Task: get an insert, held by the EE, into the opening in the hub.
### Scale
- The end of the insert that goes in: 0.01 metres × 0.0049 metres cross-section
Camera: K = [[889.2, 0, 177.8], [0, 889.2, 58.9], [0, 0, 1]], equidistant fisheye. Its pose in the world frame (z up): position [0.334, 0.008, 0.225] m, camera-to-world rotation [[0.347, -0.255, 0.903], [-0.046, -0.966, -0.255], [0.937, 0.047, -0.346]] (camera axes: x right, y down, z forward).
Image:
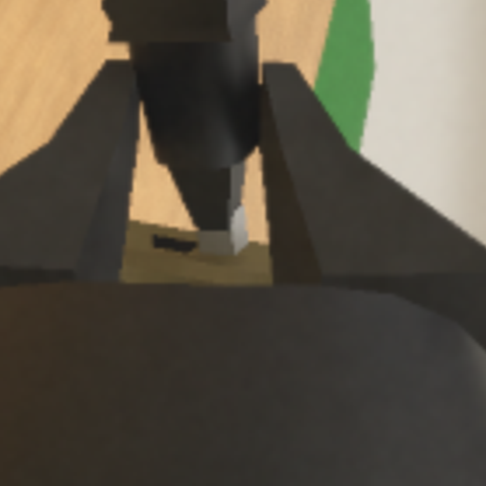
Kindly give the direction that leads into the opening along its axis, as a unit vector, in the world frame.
[0.00, -0.99, -0.11]

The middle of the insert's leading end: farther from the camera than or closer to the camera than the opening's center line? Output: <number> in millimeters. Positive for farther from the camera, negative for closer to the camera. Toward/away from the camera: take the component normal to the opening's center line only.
-2.1

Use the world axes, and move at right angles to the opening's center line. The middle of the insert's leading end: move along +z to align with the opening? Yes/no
No

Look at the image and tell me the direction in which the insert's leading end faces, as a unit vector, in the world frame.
[0.08, -0.99, 0.06]

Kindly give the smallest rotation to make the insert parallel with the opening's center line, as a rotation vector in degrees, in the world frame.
[10, 1, -5]

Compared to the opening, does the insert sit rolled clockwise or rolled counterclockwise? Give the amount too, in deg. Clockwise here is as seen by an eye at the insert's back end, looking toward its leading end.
Unclear from this view: probably between 30° clockwise and 3° counterclockwise. I'd look again from closer, or from another side.

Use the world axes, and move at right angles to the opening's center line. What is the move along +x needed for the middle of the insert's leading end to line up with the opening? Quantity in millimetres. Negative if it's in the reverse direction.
-0.8

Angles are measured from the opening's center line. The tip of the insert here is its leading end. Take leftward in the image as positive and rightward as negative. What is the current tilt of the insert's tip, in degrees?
-11°

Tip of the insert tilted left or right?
Right

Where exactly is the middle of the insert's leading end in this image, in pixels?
[221, 248]

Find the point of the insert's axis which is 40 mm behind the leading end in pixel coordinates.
[196, 59]

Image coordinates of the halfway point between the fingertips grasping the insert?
[199, 96]

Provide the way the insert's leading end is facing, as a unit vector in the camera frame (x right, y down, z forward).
[0.13, 0.94, 0.31]

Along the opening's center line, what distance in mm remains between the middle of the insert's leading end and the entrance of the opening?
1.1 mm

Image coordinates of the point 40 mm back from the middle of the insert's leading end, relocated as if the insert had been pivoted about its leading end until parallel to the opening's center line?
[238, 56]

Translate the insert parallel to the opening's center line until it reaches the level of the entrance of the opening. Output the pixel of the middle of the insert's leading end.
[221, 253]
